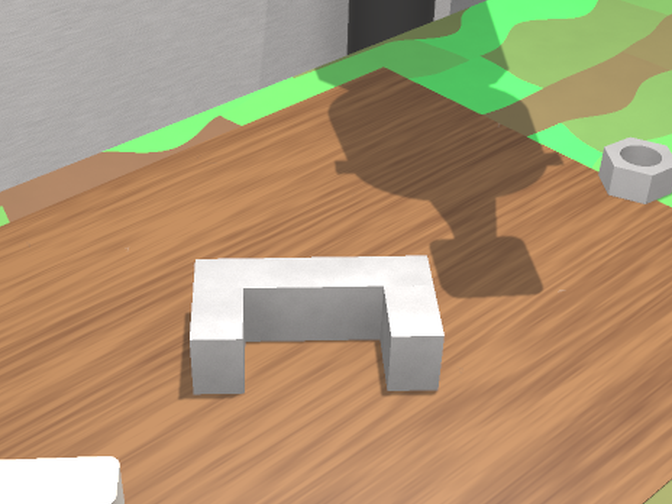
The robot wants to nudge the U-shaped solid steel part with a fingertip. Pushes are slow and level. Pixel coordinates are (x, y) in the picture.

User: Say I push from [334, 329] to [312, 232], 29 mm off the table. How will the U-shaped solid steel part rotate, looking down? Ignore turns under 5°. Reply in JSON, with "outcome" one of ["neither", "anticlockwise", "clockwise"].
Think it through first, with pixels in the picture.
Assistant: In the picture, it goes mostly up.
The center of mass is at [313, 314]. Projected to the push's height, it's at [313, 295].
The push's line passes right of the center of mass.
Pushing up, right of the center of mass, turns it counterclockwise.
Answer: {"outcome": "anticlockwise"}
